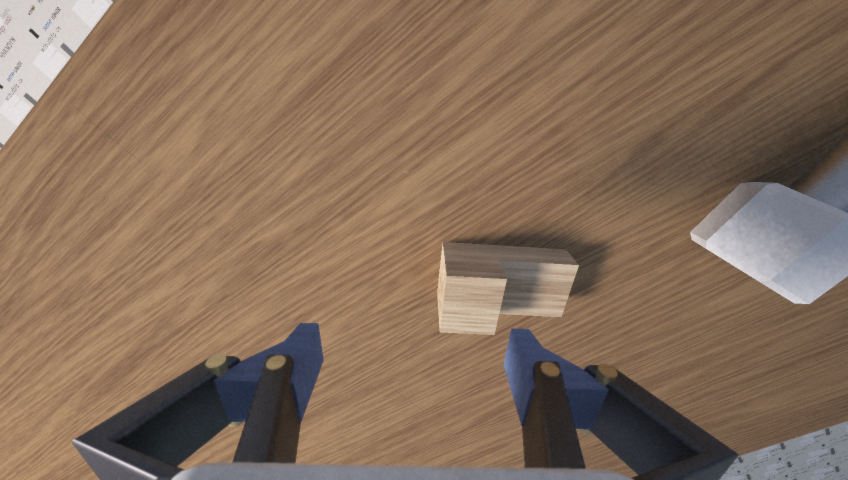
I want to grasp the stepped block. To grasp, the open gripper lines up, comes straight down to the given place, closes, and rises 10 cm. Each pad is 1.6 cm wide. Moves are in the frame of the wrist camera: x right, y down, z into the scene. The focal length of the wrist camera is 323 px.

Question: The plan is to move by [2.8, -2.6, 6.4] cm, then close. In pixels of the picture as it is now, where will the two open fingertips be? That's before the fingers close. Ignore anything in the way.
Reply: [413, 254] and [528, 257]

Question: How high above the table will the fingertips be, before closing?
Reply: 2.2 cm

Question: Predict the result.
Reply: It's held firmly, and lifts cleanly.

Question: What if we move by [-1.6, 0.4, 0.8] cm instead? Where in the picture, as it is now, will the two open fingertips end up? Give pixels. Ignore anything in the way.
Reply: [283, 347] and [455, 351]

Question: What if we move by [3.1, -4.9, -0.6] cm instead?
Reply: [417, 186] and [614, 193]
